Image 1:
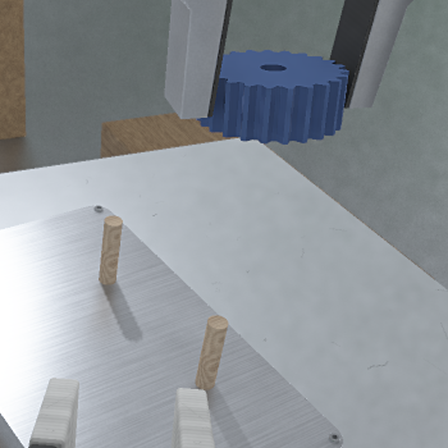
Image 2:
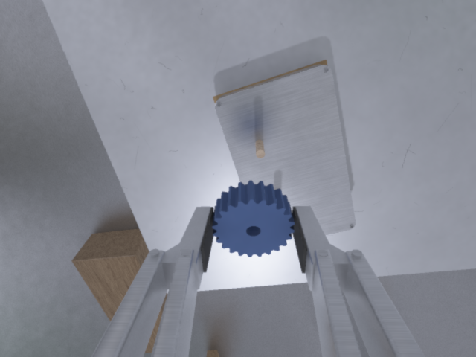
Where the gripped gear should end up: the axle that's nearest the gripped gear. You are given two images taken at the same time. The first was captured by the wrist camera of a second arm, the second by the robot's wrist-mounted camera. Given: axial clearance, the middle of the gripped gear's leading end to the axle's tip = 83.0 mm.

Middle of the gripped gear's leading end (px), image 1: (268, 120)
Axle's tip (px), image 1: (217, 322)
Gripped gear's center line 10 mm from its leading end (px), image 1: (271, 91)
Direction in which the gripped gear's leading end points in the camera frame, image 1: [-0.01, 0.87, 0.49]
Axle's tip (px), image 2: (260, 154)
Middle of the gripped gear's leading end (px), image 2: (252, 210)
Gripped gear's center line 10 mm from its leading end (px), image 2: (252, 221)
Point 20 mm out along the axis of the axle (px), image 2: (261, 162)
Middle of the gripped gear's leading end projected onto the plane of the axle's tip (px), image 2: (251, 163)
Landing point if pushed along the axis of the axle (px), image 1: (227, 304)

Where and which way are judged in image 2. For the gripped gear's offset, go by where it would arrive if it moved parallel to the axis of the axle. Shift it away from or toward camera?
Toward

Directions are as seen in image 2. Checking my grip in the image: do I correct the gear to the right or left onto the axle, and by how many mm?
Right, 9 mm

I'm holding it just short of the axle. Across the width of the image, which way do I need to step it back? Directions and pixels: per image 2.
To the right.

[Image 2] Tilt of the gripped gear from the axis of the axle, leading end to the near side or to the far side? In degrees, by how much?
11 deg to the near side

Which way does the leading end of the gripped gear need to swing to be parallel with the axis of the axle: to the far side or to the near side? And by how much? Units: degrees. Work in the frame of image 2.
11 deg to the far side

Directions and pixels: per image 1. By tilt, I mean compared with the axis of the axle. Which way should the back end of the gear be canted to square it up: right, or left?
It should be canted right.

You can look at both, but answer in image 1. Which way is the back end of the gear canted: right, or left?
It's canted left.

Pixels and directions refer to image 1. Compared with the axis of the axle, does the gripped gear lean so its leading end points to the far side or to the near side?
Near side

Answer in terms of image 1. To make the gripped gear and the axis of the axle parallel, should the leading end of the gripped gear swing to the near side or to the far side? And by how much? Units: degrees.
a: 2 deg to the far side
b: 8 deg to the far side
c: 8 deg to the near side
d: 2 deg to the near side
b
